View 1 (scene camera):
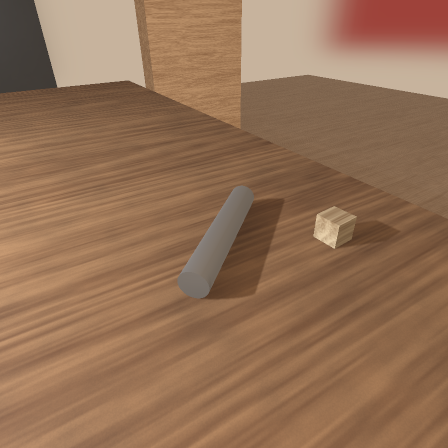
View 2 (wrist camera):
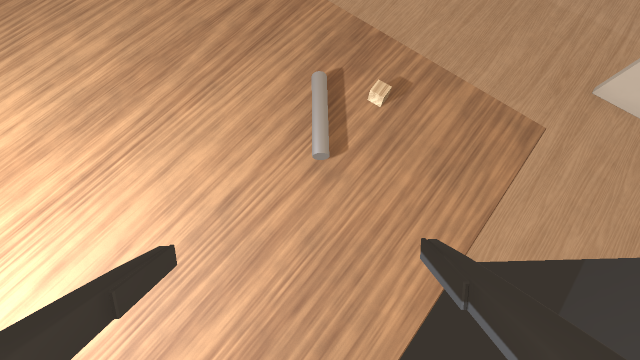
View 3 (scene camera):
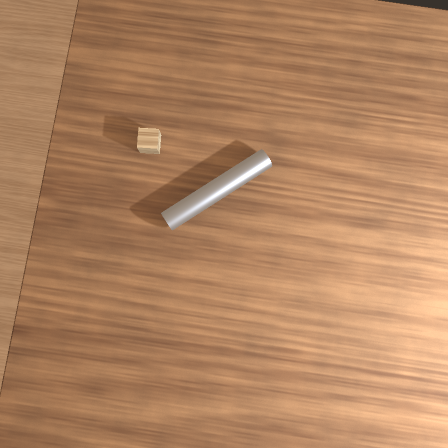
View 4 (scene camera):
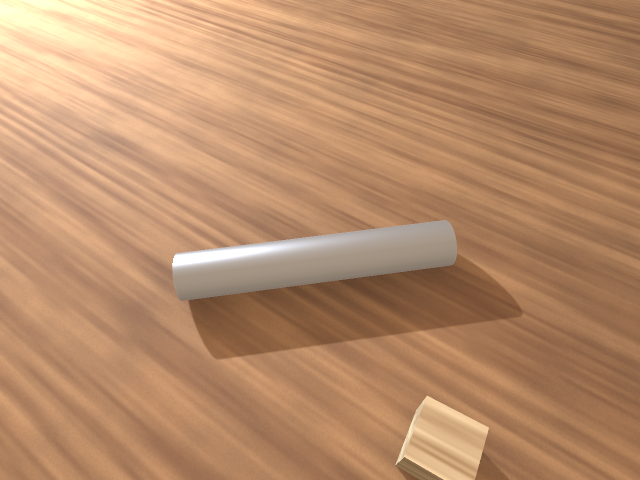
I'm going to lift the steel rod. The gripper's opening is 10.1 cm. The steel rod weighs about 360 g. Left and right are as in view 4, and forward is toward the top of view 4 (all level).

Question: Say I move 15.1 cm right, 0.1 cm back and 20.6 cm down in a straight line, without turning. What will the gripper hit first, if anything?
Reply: The table
